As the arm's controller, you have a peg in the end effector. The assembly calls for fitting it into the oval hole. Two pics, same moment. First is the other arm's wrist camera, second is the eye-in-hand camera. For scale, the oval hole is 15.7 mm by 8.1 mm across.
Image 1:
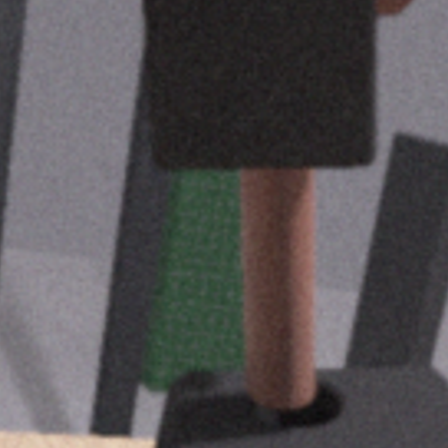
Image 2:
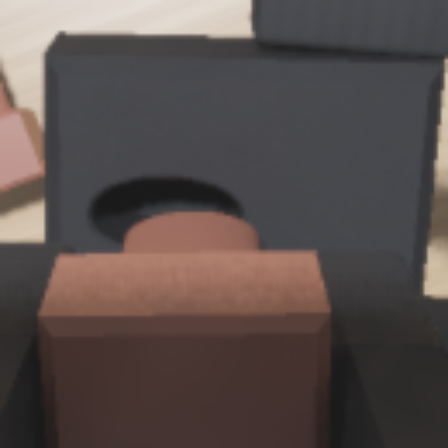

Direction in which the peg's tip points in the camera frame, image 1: [0.00, 0.93, 0.38]
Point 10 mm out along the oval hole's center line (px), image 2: [163, 248]
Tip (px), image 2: [191, 238]

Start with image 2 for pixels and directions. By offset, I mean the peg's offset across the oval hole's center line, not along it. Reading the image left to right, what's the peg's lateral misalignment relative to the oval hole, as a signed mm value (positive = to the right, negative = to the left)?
+2.8 mm

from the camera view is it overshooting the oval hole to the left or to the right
to the right
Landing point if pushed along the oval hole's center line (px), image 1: [280, 409]

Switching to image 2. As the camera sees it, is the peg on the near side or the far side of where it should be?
the far side

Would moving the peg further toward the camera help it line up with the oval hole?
Yes
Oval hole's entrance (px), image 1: [297, 400]

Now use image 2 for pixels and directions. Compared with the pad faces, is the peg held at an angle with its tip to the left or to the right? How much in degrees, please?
0°
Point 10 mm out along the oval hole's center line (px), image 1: [296, 292]

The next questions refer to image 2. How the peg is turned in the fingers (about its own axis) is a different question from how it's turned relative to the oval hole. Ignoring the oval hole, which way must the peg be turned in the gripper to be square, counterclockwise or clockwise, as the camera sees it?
It must be turned clockwise in the gripper.
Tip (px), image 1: [280, 390]
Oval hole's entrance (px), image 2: [166, 217]
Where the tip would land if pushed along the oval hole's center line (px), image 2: [191, 233]

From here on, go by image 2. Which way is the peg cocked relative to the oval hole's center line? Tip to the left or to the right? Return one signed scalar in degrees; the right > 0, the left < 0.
0

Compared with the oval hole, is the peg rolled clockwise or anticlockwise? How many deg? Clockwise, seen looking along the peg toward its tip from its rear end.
Anticlockwise, 3°

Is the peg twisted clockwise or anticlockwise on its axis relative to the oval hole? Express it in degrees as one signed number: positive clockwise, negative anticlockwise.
-3
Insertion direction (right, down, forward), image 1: [0.00, 0.93, 0.38]
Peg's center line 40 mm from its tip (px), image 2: [187, 420]
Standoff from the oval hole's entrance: 1.8 mm
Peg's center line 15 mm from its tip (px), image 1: [277, 219]

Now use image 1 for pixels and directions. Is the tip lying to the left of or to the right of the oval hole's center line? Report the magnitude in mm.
Left, 1.6 mm
